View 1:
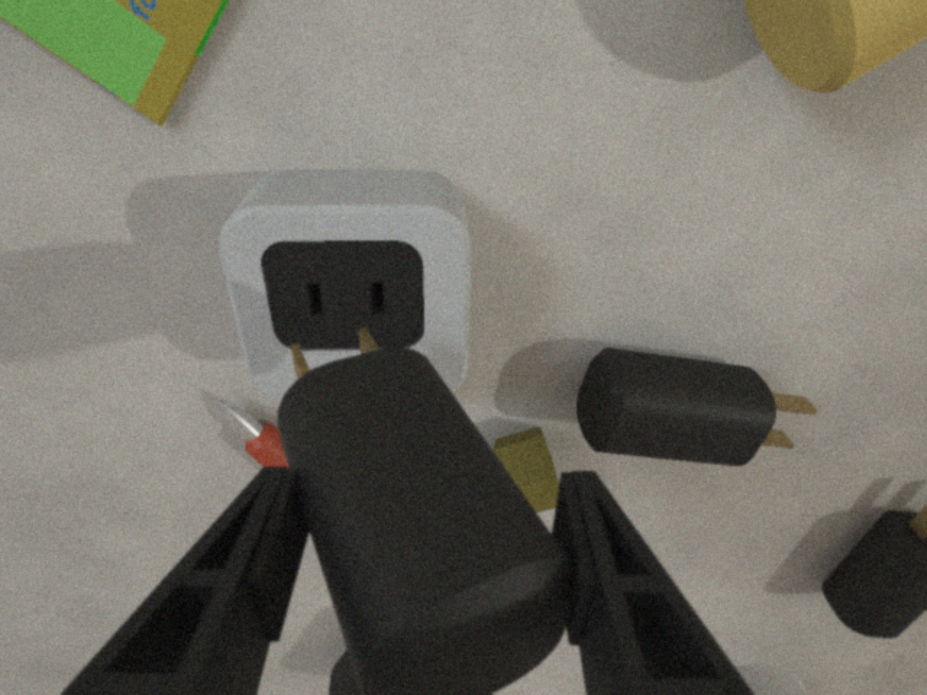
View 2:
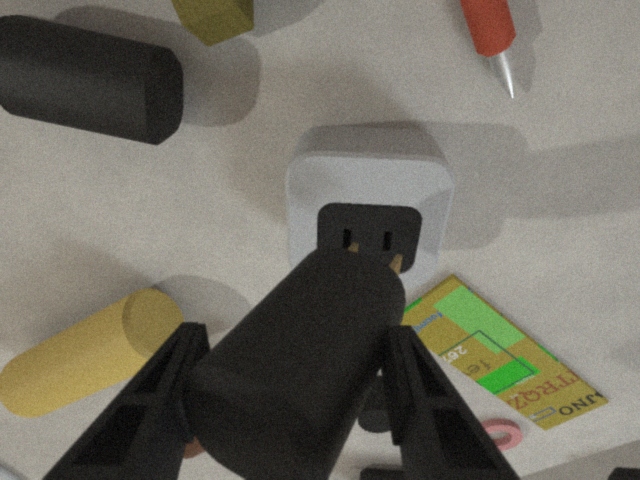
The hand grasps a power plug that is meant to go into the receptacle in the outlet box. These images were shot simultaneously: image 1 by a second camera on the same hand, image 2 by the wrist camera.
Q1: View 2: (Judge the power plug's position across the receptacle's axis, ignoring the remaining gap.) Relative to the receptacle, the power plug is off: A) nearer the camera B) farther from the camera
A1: A
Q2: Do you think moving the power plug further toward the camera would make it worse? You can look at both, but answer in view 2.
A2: Yes
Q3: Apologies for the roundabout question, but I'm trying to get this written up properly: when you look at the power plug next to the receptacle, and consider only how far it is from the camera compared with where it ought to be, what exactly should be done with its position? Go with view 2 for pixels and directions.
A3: Move it farther from the camera
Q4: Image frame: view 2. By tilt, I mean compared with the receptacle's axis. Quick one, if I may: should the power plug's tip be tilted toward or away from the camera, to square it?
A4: Toward
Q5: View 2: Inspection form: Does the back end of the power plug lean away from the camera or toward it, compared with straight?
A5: The back end leans 7° toward the camera.
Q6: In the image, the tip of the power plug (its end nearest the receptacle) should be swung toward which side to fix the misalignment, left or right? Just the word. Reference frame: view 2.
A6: left
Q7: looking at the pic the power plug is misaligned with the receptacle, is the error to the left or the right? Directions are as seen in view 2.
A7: to the right
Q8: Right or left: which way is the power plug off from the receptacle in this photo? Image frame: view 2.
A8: It's off to the right.
